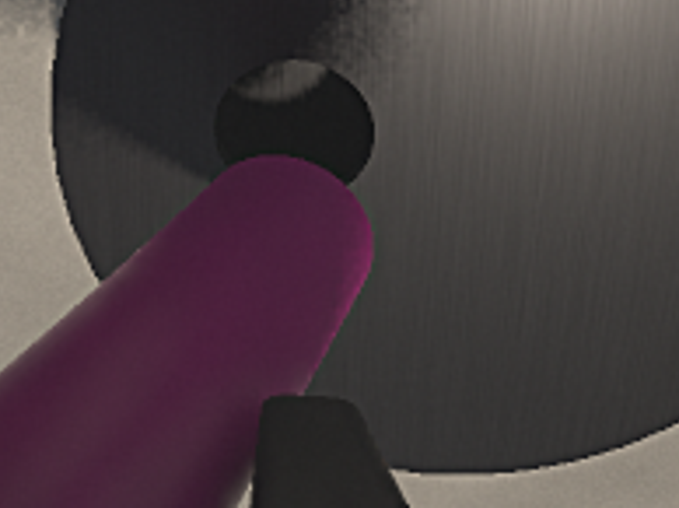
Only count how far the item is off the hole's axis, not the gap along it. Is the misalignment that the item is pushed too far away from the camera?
Yes

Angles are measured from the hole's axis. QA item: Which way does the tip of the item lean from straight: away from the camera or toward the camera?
The tip leans 5° away from the camera.

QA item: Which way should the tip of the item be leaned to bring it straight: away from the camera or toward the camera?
The tip should be leaned 5° toward the camera.

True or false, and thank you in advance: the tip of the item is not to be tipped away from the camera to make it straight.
True

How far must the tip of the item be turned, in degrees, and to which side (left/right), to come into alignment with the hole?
14 degrees, left

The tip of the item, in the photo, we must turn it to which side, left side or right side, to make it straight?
left

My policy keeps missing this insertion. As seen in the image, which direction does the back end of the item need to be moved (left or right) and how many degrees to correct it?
Right, 14 degrees
